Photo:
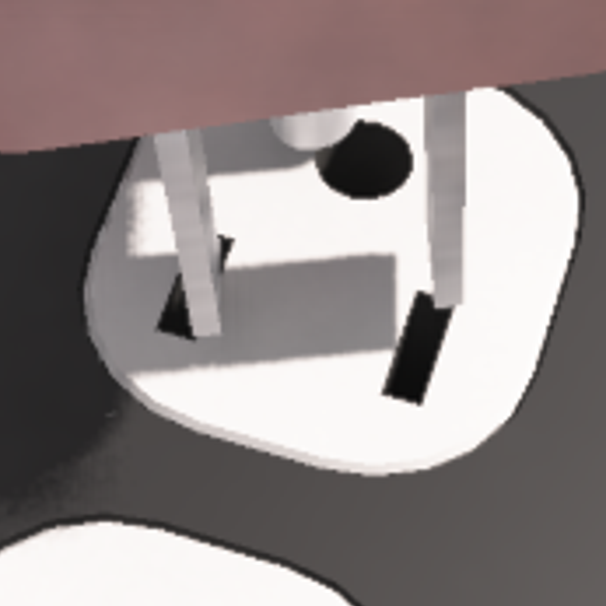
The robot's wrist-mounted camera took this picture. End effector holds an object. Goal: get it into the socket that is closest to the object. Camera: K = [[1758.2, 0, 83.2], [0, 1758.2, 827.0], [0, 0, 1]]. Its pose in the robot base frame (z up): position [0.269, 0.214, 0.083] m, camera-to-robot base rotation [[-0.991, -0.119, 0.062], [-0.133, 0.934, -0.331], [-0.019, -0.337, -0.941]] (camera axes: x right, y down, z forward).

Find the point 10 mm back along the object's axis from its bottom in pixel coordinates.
(306, 63)

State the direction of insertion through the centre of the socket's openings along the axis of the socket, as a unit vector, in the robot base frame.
[0.00, 0.00, -1.00]

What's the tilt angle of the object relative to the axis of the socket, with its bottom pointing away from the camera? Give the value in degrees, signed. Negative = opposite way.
-1

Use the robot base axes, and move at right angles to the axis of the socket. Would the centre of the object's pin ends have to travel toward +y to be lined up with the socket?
yes

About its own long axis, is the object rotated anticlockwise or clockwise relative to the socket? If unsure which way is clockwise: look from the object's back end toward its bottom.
anticlockwise

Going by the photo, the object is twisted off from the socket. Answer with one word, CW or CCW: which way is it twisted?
CCW

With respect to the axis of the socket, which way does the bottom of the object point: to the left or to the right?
right

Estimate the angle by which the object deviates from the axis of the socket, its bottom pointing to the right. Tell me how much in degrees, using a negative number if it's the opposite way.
10

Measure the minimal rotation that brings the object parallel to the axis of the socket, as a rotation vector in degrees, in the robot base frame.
[-2, -10, 0]

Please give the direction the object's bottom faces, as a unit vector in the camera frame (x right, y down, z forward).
[0.19, 0.38, 0.90]

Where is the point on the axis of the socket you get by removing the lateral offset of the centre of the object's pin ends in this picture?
(336, 228)

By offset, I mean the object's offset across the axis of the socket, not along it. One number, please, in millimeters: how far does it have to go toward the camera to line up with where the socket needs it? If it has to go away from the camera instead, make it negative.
+1 mm

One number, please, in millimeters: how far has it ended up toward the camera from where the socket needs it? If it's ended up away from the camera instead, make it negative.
-1 mm

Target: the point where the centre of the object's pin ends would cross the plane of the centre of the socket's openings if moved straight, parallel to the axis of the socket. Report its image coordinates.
(317, 218)

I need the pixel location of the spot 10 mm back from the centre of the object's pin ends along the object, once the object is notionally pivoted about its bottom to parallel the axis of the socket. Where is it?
(341, 69)

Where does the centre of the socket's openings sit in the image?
(333, 241)

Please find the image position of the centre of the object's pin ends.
(319, 204)
